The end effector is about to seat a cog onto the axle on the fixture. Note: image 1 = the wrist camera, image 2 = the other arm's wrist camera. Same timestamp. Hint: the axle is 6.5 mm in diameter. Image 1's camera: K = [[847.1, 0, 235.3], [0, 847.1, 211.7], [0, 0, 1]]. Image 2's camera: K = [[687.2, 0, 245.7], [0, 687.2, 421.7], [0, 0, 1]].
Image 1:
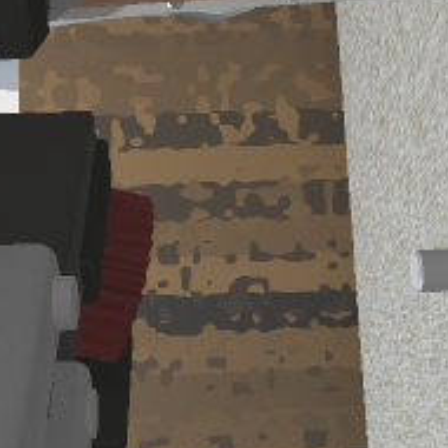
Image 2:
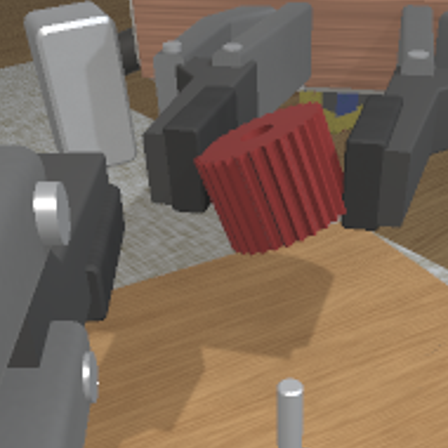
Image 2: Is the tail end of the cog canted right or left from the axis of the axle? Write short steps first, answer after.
Leading end at (290, 222)
10 mm back along its center line: (272, 174)
If it were straight, that would be at (290, 173)
The difference has a component of 18.1 px left
At about 5.23 px/mm, that's 18.1 / 5.23 = 3.5 mm
Its tail end leans asin(3.5 / 10) = 20° that way, so its leading end points right
=> Left
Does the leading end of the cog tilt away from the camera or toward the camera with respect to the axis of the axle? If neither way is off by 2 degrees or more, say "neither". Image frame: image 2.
Toward
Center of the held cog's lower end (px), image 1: (129, 278)
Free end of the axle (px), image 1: (414, 271)
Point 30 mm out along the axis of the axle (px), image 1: (217, 278)
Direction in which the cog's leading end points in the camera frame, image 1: [0.93, 0.23, 0.29]
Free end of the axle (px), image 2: (290, 385)
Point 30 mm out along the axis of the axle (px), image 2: (290, 278)
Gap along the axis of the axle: 43.3 mm
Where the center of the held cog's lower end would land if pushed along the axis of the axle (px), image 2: (289, 387)
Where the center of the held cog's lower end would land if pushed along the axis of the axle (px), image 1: (413, 268)
